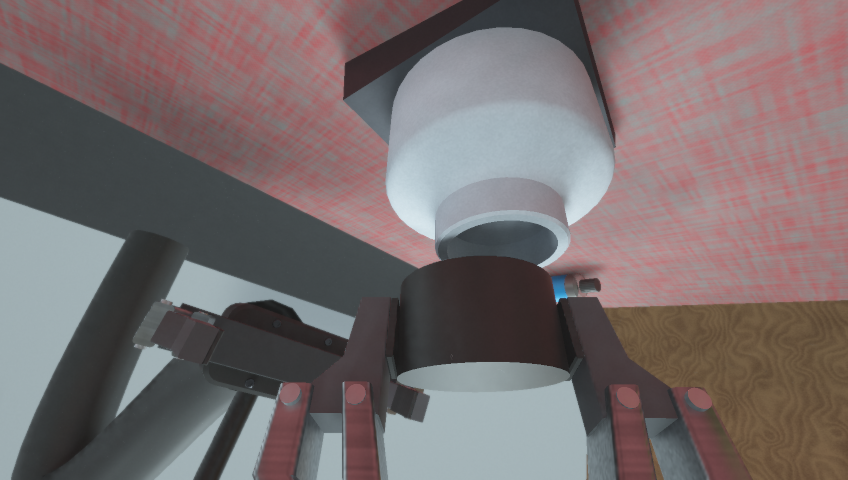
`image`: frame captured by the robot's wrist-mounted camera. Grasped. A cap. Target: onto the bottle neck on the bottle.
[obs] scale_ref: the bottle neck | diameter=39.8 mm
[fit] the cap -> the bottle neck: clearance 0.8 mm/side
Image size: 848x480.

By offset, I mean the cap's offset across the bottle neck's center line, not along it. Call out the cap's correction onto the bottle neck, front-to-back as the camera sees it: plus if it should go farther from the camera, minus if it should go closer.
-6.2 mm
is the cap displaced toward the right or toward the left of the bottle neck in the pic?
toward the left
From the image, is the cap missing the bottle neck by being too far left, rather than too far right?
Yes
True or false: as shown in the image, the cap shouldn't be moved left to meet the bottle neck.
True
